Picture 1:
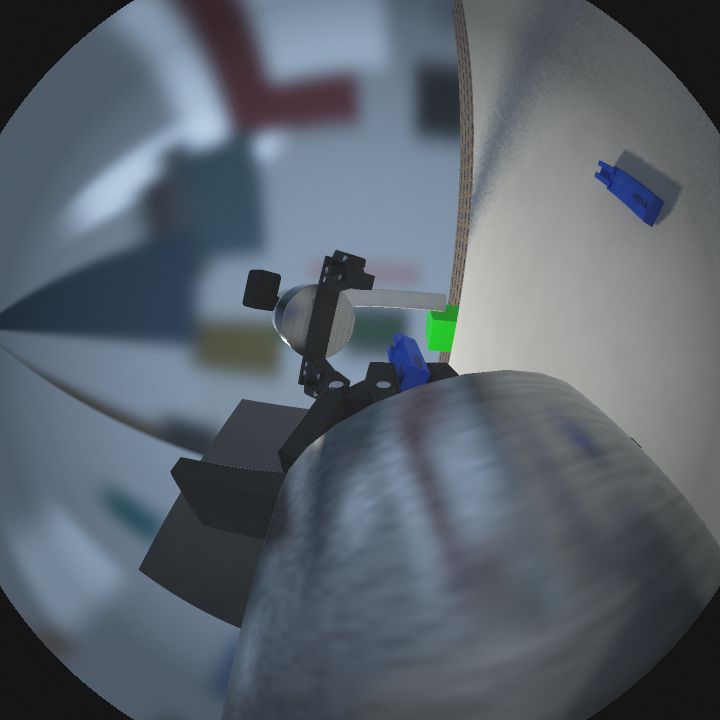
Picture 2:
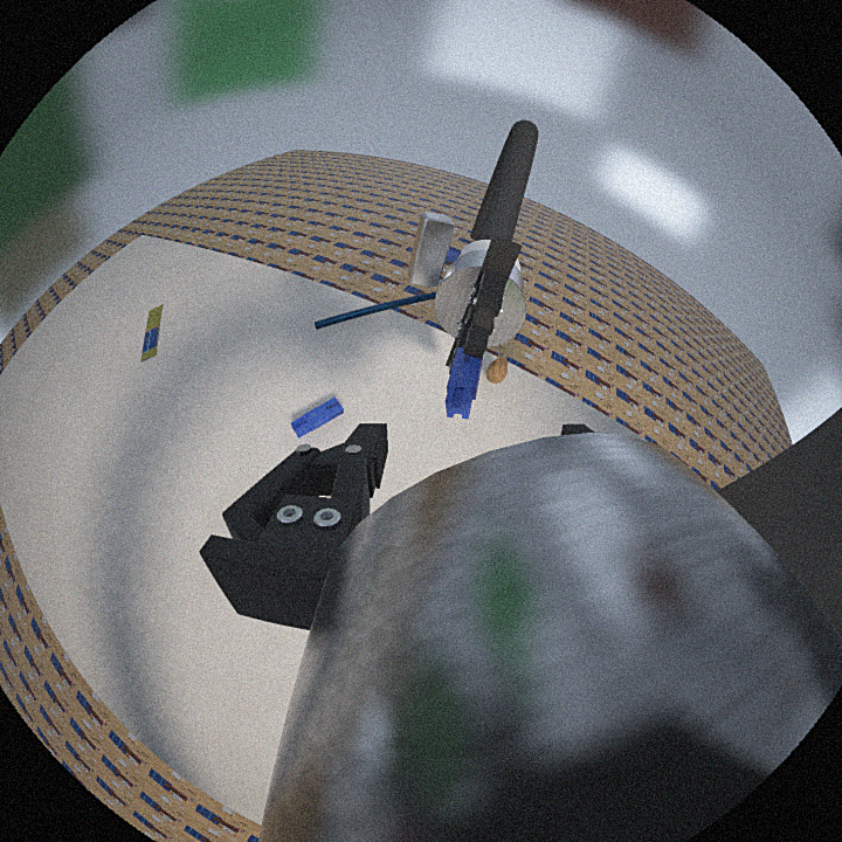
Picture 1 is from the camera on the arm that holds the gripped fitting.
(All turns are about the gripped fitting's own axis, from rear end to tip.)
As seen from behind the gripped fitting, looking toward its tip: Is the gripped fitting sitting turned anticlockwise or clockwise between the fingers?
Clockwise
